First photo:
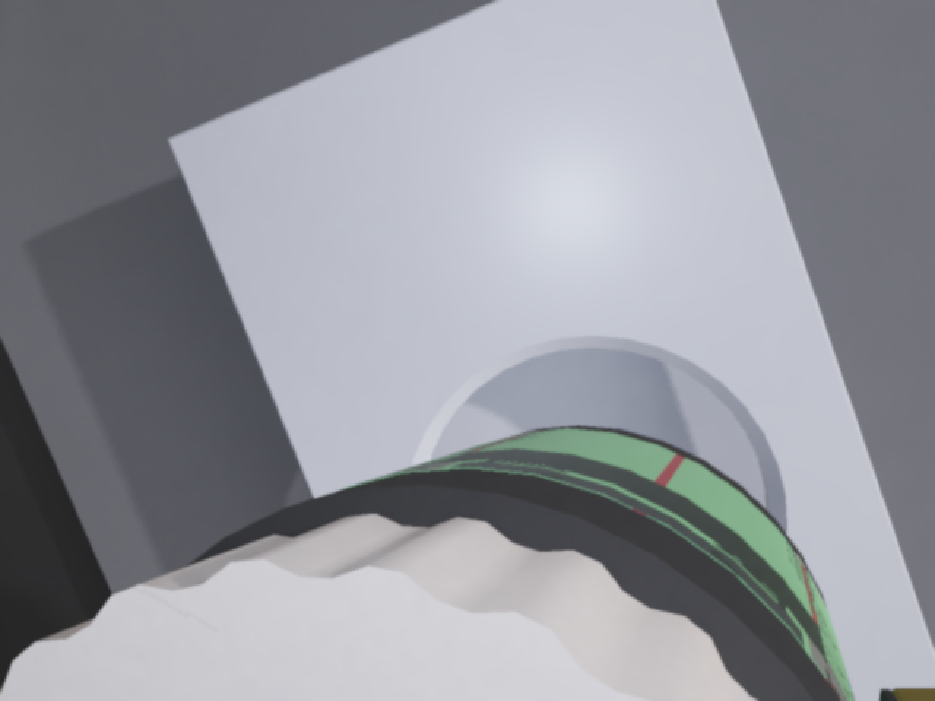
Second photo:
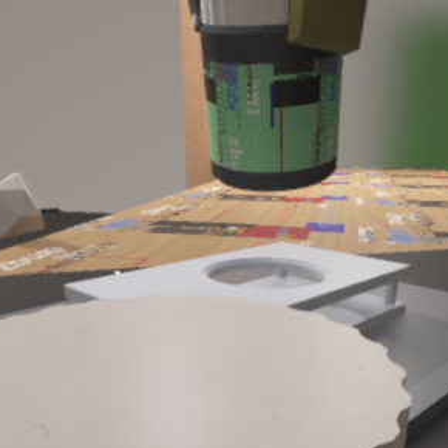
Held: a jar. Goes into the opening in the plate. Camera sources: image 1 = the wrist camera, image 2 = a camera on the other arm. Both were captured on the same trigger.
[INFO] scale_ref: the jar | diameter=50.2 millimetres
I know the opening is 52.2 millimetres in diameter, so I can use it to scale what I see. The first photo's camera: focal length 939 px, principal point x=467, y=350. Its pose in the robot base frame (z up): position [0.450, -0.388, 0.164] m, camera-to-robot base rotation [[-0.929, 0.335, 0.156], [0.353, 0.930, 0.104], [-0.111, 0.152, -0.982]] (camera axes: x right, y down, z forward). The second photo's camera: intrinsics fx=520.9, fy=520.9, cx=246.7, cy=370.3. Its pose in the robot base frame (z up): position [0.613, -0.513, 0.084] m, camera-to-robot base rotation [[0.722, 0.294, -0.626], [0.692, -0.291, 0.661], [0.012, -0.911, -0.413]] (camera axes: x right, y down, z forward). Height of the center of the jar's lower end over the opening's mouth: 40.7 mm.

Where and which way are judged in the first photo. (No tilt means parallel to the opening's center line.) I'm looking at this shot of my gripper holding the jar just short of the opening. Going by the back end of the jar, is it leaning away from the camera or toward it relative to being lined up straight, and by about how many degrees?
Toward the camera, 10°
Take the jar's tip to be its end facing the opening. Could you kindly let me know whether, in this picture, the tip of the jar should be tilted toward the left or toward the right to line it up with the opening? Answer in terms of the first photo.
The tip should be tilted toward the left.
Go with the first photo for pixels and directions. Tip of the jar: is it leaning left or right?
Right.
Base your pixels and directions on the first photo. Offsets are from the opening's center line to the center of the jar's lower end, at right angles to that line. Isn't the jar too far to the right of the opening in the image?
No
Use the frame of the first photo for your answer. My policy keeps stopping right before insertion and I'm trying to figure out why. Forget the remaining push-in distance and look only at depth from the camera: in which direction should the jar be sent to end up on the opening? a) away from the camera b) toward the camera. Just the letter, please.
b
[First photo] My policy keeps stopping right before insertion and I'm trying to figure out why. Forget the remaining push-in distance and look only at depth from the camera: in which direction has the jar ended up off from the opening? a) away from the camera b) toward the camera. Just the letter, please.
a
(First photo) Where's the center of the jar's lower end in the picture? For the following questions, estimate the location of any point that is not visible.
x=586, y=661
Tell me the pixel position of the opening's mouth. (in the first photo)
x=591, y=523
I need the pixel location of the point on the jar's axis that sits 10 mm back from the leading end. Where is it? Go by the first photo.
x=568, y=693
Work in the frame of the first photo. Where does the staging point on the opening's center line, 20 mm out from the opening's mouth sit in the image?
x=594, y=576
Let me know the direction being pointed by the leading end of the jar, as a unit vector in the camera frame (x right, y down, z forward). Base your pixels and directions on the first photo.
[0.29, 0.01, 0.96]
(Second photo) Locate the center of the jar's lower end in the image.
x=273, y=172
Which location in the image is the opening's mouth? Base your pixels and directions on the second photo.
x=267, y=271
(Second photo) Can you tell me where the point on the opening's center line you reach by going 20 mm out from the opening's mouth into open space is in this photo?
x=268, y=224
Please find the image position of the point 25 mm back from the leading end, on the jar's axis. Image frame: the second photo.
x=272, y=104
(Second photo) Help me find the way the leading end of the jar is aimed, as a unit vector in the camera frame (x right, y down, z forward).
[0.05, 0.79, 0.61]
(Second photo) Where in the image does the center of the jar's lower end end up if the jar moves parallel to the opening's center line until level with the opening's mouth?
x=270, y=271
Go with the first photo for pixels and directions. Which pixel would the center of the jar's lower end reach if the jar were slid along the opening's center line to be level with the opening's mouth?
x=582, y=530
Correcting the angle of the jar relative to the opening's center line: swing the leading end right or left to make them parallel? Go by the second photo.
Left
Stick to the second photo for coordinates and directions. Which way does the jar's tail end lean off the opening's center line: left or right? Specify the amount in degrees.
3° left
